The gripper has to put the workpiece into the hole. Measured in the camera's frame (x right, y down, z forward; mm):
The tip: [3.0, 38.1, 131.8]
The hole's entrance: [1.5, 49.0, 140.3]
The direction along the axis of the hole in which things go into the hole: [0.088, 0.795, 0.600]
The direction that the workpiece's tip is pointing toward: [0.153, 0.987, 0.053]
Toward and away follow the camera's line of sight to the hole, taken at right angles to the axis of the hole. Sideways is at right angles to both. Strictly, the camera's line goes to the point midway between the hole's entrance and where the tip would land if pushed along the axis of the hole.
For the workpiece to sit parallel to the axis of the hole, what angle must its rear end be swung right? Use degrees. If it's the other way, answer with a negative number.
1.5
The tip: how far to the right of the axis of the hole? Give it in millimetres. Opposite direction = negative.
2.7
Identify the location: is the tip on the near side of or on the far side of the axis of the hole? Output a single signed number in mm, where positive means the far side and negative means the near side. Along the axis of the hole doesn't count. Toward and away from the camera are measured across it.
-0.5
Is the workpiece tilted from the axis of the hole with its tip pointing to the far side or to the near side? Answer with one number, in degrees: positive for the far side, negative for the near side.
-33.9
